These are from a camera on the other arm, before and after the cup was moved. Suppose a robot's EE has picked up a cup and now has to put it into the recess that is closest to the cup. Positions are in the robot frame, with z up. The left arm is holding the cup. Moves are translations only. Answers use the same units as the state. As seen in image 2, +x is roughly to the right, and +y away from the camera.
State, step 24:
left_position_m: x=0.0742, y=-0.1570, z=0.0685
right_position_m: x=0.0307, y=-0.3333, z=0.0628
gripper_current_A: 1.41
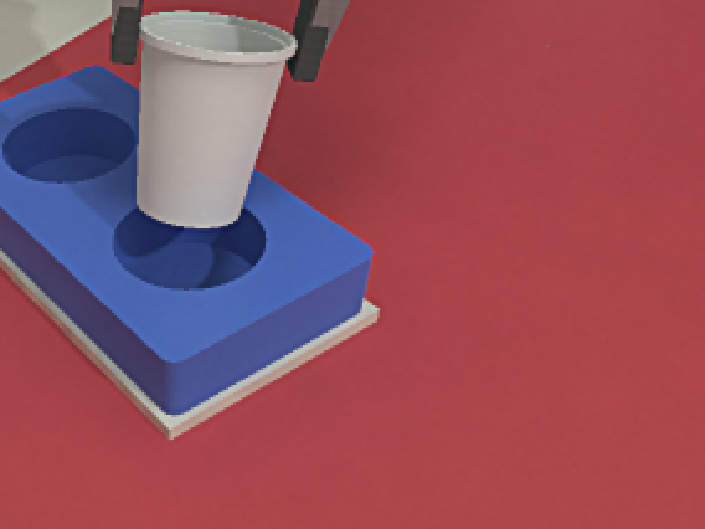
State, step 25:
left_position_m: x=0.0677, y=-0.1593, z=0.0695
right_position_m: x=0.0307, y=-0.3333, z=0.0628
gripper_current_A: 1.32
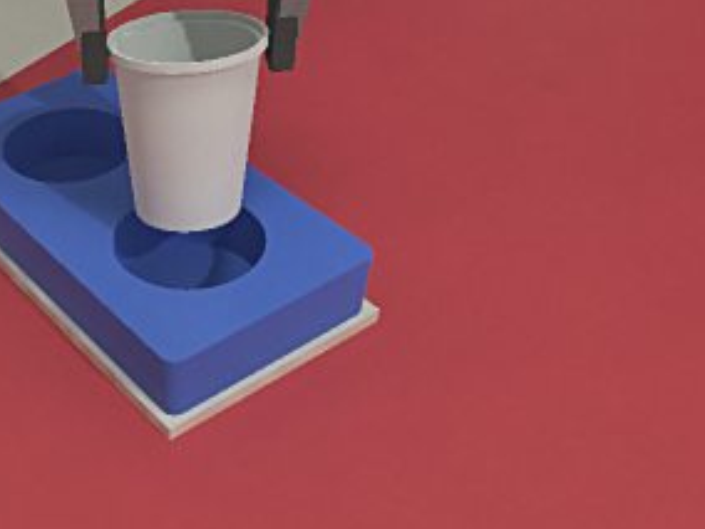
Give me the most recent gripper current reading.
1.32 A
